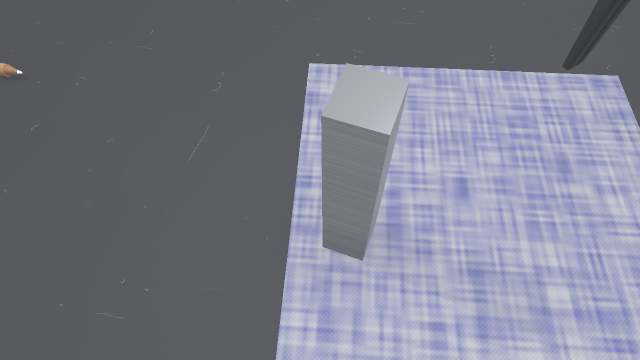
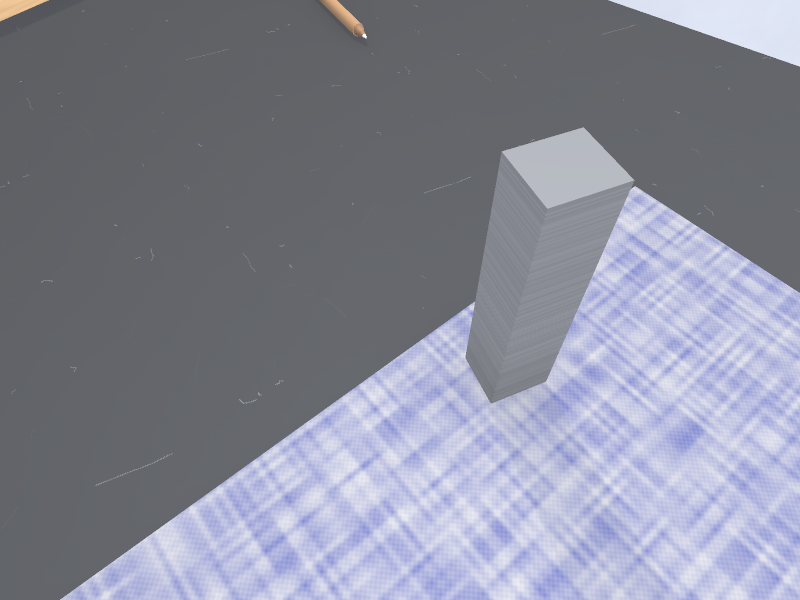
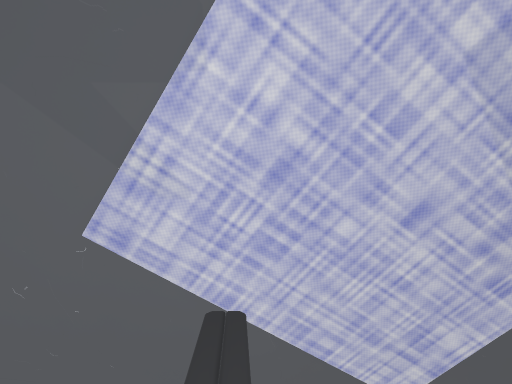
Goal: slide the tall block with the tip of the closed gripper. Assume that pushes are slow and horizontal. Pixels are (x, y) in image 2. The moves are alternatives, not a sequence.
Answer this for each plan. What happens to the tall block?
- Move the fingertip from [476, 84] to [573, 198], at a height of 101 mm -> It starts to tip over.
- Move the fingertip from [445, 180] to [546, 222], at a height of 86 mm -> It starts to tip over.
